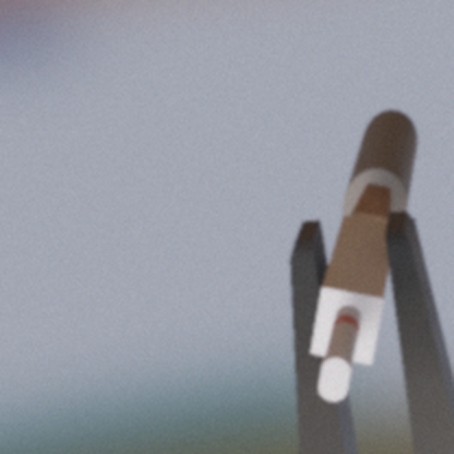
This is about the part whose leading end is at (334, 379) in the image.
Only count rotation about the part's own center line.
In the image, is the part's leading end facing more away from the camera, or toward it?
Toward

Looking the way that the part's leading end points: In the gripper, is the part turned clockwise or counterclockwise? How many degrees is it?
Counterclockwise, 17°

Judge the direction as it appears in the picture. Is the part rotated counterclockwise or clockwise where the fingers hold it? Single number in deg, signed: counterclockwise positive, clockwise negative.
-17

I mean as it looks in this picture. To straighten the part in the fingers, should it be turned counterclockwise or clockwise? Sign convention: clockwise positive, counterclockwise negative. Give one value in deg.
-17
